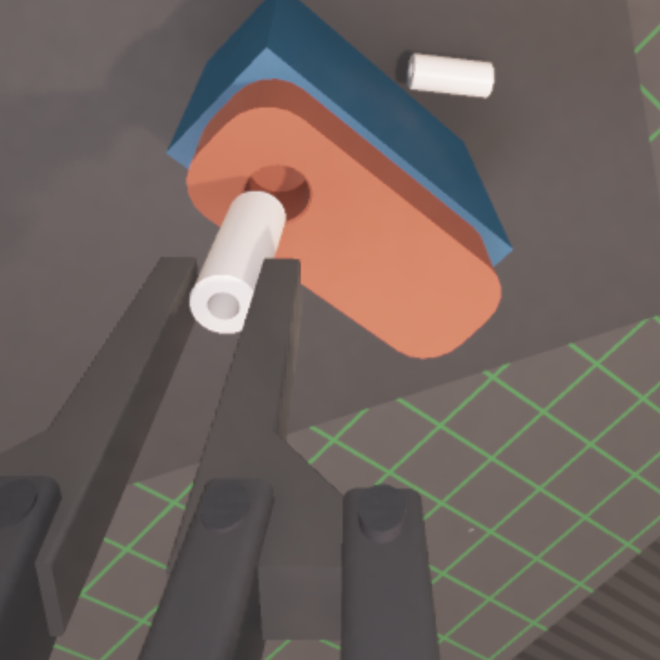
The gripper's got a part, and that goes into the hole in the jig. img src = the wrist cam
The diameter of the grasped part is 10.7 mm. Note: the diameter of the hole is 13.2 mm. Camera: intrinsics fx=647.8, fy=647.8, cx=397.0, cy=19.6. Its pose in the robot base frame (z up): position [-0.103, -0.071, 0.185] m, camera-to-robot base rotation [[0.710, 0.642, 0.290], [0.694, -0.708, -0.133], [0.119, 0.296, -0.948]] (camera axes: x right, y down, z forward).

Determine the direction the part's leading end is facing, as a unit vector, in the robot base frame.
[0.10, 0.08, -0.99]

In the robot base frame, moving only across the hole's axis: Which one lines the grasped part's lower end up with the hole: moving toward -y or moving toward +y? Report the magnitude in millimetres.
2 mm +y

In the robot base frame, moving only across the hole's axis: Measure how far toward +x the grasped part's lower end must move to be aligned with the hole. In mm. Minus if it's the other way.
3

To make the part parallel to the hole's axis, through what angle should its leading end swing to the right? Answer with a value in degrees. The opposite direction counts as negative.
-7

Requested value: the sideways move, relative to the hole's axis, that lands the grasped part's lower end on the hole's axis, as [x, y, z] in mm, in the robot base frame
[2.6, 2.1, 0.0]

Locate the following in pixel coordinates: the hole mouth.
(276, 195)

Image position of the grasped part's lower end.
(257, 216)

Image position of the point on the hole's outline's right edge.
(309, 198)

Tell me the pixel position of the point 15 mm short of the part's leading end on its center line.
(237, 267)

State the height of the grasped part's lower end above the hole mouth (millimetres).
7

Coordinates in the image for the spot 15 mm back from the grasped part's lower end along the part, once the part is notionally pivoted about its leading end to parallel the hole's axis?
(249, 268)

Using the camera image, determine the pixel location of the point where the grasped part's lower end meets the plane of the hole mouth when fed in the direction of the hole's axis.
(260, 195)
